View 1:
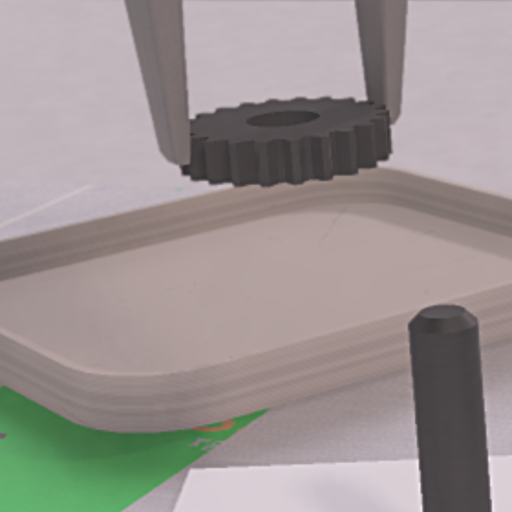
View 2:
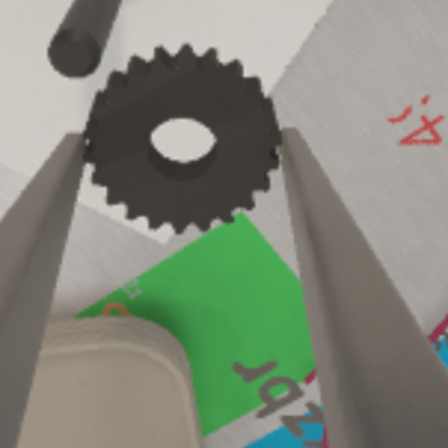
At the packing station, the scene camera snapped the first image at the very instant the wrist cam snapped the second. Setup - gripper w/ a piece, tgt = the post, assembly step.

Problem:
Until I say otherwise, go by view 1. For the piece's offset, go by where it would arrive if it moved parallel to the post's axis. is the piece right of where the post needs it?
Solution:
no
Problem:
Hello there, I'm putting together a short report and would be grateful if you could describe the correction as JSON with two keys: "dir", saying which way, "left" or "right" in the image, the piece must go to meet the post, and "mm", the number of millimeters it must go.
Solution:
{"dir": "right", "mm": 23.7}
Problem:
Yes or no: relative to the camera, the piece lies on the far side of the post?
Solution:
No
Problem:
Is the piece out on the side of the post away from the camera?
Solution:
No
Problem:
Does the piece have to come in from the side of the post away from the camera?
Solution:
No
